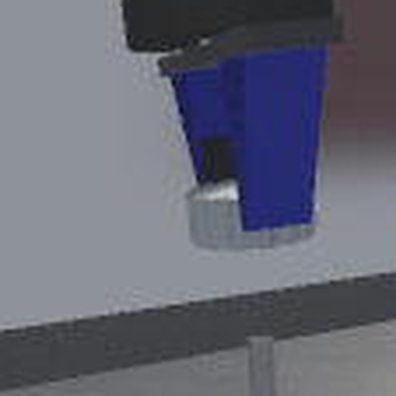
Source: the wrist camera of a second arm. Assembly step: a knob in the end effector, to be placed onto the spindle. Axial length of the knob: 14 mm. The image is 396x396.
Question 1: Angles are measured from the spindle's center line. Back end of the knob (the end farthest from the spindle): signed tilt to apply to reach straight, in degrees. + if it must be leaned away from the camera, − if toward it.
5°
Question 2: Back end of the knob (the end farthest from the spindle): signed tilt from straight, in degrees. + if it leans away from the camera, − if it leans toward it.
-5°
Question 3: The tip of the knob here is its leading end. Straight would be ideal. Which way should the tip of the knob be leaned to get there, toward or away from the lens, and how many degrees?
Toward the lens, 5°
